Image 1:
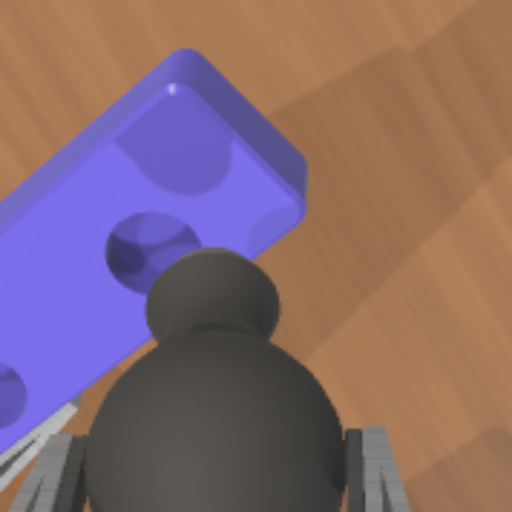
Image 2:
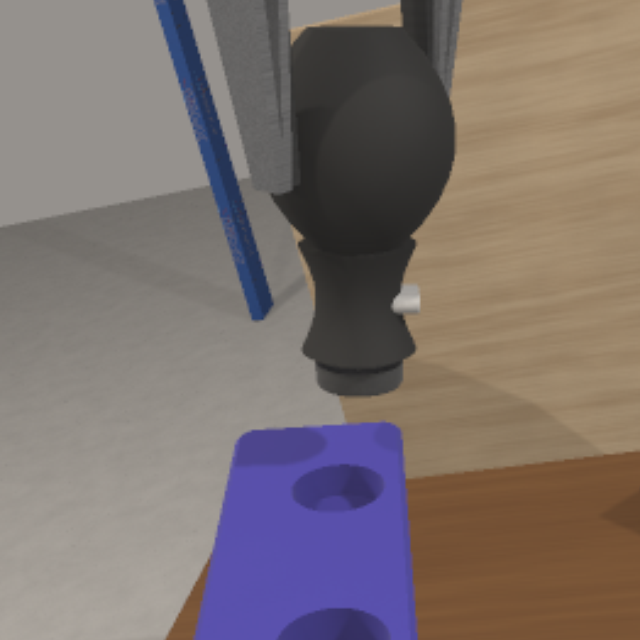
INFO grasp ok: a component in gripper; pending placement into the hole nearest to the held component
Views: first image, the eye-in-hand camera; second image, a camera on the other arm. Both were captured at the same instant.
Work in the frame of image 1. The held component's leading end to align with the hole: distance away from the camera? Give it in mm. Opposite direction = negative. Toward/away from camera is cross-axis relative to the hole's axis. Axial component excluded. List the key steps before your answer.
Image 1: leading end at (212, 287), hole at (154, 254)
Image 2: leading end at (359, 382), hole at (338, 487)
Let g be the gap along the axis, d the offset away from image 1's camera, and s the offset to the right in image 1
s ≈ 10.3 mm
In image 1 it looks 3.0 mm out along the axis: 0.53 g + 0.85 d - 0.04 s = 3.0
In image 2 it looks 18.6 mm out along the axis: 0.86 g - 0.42 d + 0.27 s = 18.6
Solving: g = 15.6 mm, d = -5.7 mm
So: +5.7
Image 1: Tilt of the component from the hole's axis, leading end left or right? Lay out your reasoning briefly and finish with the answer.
Leading end at (212, 287)
50 mm back along its center line: (217, 502)
If it were straight, that would be at (178, 507)
The difference has a component of 37.5 px right
At about 8.14 px/mm, that's 37.5 / 8.14 = 4.6 mm
Its back end leans asin(4.6 / 50) = 5° that way, so its leading end points left
So: left
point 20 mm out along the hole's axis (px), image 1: (138, 321)
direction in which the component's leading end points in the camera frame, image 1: [-0.08, -0.45, 0.89]
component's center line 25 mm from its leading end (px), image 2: (357, 246)
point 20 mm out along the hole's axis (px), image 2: (328, 386)
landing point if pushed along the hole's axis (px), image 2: (365, 457)
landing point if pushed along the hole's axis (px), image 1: (220, 238)
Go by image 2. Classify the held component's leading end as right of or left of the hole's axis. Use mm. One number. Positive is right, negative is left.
+5.5
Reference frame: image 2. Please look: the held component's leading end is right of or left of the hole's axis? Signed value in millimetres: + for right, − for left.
+5.5
